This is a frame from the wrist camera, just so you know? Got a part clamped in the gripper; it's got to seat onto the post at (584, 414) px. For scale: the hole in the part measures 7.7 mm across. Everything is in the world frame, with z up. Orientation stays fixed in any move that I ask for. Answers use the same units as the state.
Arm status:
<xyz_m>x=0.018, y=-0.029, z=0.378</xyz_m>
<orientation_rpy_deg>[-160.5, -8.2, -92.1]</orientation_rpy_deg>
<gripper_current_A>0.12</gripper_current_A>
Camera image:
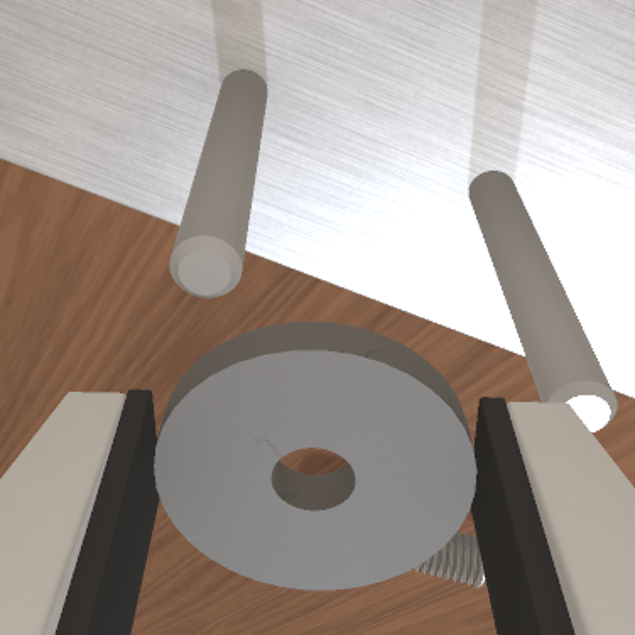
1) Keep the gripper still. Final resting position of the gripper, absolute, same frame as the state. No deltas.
x=0.018, y=-0.029, z=0.378
